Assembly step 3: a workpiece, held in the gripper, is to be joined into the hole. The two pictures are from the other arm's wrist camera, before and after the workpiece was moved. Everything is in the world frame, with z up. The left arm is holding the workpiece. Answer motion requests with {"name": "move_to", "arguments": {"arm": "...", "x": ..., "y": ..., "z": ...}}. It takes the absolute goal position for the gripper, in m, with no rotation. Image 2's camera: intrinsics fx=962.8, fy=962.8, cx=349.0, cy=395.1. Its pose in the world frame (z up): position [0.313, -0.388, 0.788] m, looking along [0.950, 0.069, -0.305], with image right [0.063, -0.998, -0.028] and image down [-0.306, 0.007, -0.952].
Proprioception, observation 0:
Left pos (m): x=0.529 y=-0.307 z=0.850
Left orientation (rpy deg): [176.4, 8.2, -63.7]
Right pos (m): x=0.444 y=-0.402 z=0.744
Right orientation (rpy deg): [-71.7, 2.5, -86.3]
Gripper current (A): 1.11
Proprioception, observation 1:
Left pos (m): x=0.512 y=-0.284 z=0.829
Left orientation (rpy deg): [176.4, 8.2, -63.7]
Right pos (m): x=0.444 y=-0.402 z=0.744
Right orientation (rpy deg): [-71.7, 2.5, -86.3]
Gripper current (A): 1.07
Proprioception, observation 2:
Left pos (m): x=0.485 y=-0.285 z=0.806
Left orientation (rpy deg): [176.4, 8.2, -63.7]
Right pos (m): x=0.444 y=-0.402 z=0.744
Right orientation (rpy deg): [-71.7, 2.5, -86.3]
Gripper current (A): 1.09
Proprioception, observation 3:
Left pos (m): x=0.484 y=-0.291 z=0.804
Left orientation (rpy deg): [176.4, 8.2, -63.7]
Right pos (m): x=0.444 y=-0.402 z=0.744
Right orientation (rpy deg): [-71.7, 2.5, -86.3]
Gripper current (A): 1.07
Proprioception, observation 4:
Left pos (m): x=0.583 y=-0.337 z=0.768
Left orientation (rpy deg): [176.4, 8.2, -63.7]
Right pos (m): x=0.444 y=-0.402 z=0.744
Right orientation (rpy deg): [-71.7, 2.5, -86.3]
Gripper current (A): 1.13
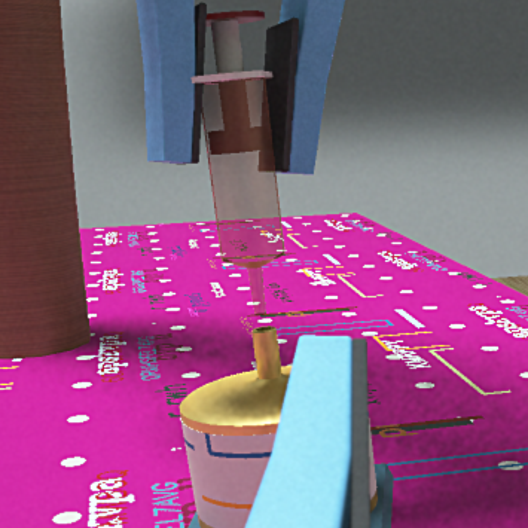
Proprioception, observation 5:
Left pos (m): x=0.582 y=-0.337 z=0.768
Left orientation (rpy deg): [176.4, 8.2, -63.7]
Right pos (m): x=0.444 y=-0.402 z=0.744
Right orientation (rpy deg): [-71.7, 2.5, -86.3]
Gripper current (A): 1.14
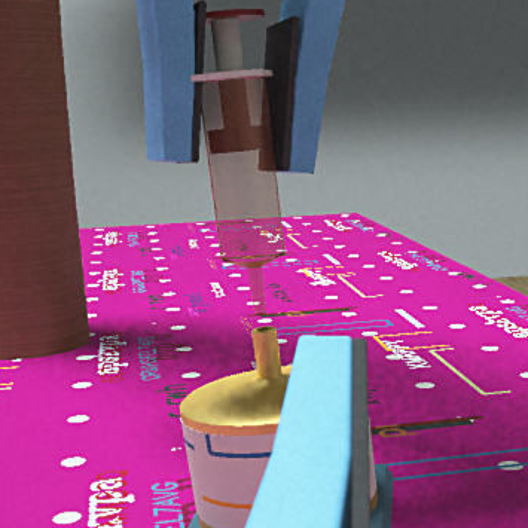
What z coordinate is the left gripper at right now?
0.768
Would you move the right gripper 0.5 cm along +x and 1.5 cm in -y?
{"name": "move_to", "arguments": {"arm": "right", "x": 0.449, "y": -0.417, "z": 0.744}}
